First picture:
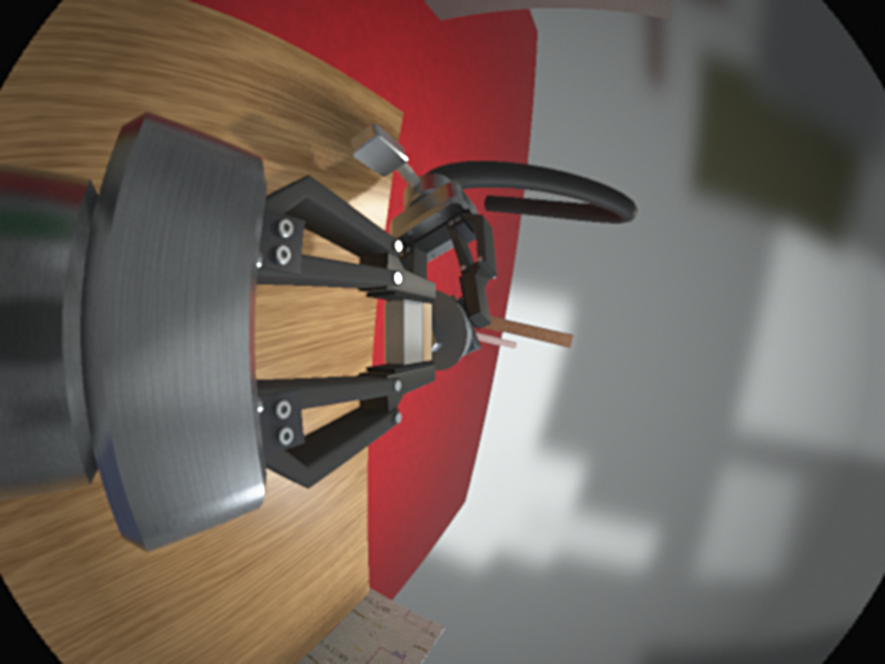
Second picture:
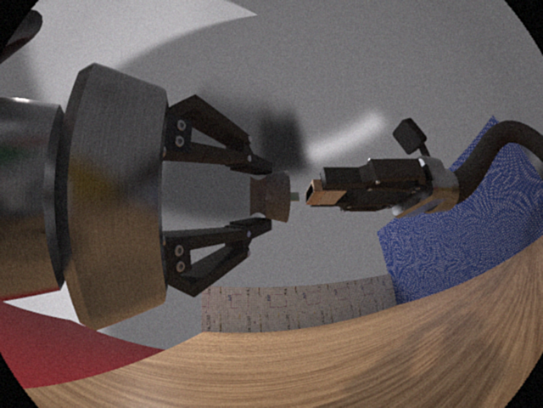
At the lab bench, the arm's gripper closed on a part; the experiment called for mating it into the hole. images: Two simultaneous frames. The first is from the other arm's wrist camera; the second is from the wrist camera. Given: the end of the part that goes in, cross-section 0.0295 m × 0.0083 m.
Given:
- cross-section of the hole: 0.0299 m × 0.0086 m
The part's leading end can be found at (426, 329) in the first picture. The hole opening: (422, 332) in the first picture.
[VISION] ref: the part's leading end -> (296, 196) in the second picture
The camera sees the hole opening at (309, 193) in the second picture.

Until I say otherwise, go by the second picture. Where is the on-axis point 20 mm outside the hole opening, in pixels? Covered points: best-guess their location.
(289, 193)

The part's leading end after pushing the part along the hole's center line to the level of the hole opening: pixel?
(309, 196)

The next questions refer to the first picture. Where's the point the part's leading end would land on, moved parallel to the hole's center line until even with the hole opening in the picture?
(416, 329)

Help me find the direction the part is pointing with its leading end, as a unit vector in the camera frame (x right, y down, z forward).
[-0.45, 0.00, -0.89]

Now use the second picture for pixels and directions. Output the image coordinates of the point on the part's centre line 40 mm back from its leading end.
(254, 196)

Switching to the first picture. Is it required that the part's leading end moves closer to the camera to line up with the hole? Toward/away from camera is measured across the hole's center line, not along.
yes

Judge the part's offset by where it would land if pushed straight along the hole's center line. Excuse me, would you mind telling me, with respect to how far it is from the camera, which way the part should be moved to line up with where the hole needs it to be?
Nearer the camera

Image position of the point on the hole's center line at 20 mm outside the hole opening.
(436, 332)

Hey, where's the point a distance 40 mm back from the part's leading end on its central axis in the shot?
(451, 330)

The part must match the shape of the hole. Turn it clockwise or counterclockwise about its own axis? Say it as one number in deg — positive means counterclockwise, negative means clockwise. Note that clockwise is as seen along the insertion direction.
23.3

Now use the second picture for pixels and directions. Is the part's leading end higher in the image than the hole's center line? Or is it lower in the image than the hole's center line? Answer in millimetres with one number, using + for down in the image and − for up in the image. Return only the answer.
3
